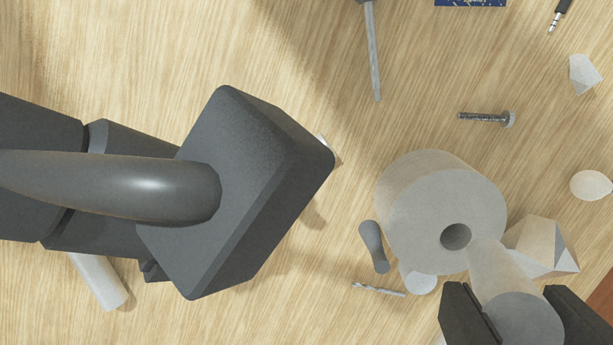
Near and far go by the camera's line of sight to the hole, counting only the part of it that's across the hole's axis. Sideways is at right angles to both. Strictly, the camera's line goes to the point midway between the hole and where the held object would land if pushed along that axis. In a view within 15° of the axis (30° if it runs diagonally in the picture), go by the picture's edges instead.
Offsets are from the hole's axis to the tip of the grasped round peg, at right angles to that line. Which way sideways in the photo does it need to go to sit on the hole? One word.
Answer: left
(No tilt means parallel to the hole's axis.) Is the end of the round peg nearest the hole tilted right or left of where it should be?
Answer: right
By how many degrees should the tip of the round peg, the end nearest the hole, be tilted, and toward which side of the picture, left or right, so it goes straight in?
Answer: 4.4° to the left
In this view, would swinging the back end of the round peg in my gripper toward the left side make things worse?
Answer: Yes
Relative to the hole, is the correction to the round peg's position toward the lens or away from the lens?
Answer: Away from the lens
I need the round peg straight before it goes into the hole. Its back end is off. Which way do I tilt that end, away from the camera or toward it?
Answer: Away from the camera.
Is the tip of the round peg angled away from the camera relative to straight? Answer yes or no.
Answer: yes
